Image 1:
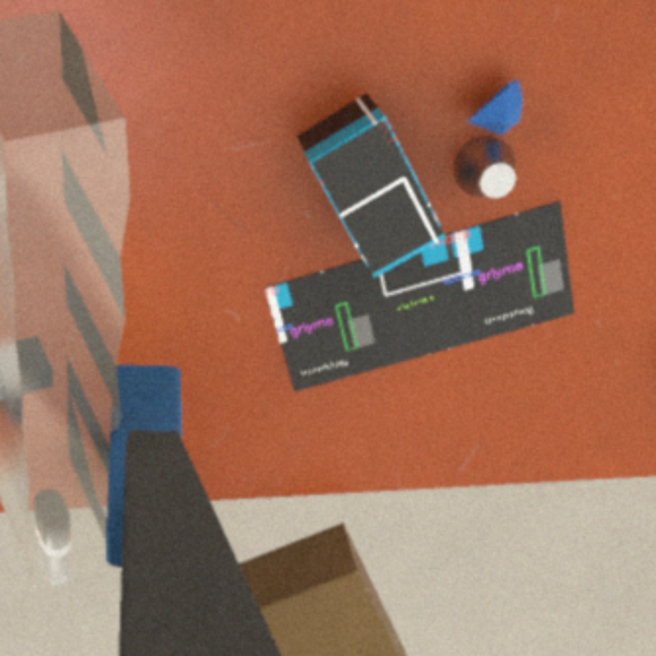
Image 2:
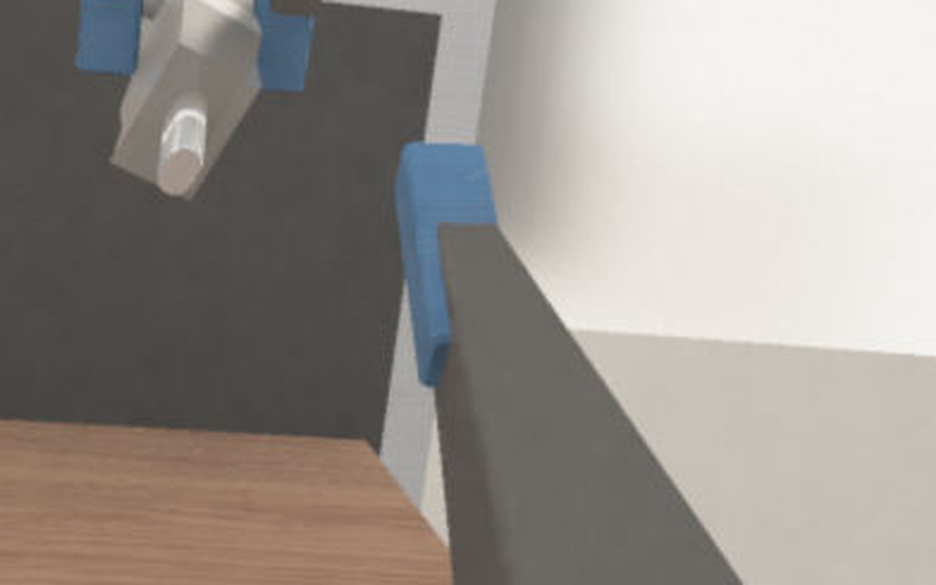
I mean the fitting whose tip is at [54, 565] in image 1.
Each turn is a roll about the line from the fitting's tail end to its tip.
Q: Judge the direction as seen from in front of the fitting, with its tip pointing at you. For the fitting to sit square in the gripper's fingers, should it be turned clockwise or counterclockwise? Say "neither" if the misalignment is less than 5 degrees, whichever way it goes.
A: counterclockwise
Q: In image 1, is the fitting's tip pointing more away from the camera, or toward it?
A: away
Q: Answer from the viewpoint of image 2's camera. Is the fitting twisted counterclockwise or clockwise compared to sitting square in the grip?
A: clockwise
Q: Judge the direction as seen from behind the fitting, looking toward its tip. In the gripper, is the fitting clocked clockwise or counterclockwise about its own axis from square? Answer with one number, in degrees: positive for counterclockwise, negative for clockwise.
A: 22
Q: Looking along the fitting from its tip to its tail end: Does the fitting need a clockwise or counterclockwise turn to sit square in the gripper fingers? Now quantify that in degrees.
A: counterclockwise, 22 degrees
